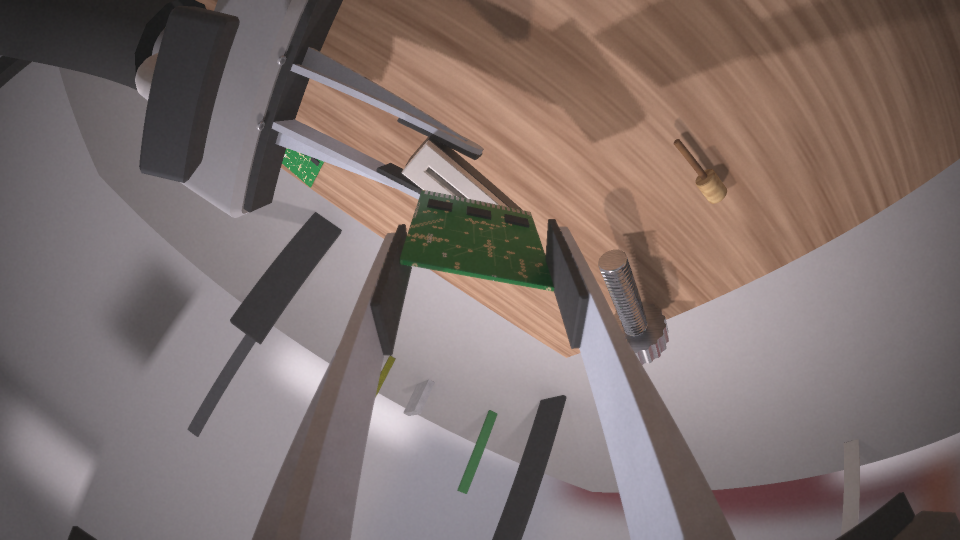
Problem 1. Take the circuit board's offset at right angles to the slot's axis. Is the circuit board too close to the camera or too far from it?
Too close
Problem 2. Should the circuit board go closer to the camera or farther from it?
Farther
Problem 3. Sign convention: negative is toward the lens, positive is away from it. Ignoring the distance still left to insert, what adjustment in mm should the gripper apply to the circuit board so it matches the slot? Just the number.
3.6
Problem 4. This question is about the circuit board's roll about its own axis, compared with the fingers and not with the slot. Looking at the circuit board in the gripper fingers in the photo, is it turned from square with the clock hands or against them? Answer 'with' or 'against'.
with
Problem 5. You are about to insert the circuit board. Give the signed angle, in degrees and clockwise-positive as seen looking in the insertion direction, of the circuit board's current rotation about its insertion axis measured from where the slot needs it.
-29.4°
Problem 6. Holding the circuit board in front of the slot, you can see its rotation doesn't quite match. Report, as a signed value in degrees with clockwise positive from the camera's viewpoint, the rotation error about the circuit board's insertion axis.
-29.4 degrees
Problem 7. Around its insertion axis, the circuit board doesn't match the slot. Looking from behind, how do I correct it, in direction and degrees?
Clockwise by 29.4°
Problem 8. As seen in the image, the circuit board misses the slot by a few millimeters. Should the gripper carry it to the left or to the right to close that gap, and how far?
To the left, 3.3 mm
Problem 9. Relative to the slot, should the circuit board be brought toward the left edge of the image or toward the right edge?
It should be brought toward the left edge.
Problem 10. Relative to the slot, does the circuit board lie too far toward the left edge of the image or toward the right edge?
It lies too far toward the right edge.
